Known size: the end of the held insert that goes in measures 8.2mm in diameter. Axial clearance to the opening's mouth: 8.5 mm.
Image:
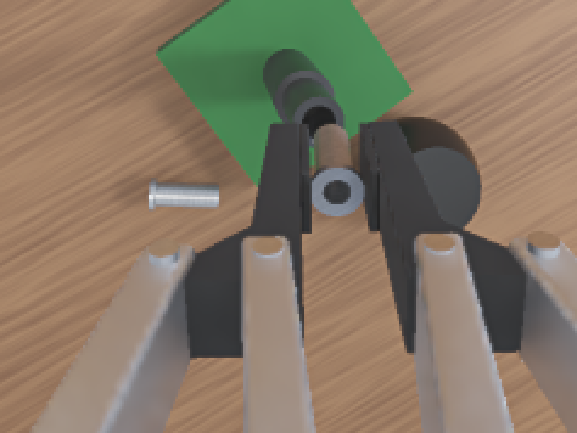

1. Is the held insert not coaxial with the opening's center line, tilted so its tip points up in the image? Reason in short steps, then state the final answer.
Tip at (330, 140)
20 mm back along its center line: (336, 183)
If it were straight, that would be at (348, 168)
The difference has a component of 14.9 px down in the image
At about 4.63 px/mm, that's 14.9 / 4.63 = 3.2 mm
Its tail end leans asin(3.2 / 20) = 9° that way, so its tip points up in the image
=> yes
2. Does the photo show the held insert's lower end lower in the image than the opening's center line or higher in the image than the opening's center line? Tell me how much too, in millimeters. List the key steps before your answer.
Tip at (330, 140), opening at (319, 122)
Gap along the axis ≈ 8.5 mm
Pushed straight in, it lands at (324, 130)
Its miss has a component of 7.7 px down in the image
Scale that way ≈ 3.92 px/mm
Offset = 7.7 / 3.92 = 2.0 mm
=> 2.0 mm lower
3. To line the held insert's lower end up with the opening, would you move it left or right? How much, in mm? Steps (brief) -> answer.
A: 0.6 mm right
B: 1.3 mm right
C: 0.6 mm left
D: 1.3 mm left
Tip at (330, 140), opening at (319, 122)
Gap along the axis ≈ 8.5 mm
Pushed straight in, it lands at (324, 130)
Its miss has a component of 5.3 px right
Scale that way ≈ 3.98 px/mm
Offset = 5.3 / 3.98 = 1.3 mm
=> D
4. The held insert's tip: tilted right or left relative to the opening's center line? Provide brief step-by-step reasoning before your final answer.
Tip at (330, 140)
20 mm back along its center line: (336, 183)
If it were straight, that would be at (348, 168)
The difference has a component of 12.2 px left
At about 4.74 px/mm, that's 12.2 / 4.74 = 2.6 mm
Its tail end leans asin(2.6 / 20) = 7° that way, so its tip points right
=> right
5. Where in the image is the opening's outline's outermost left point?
(302, 123)
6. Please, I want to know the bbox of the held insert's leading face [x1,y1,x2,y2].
[313, 124, 348, 155]
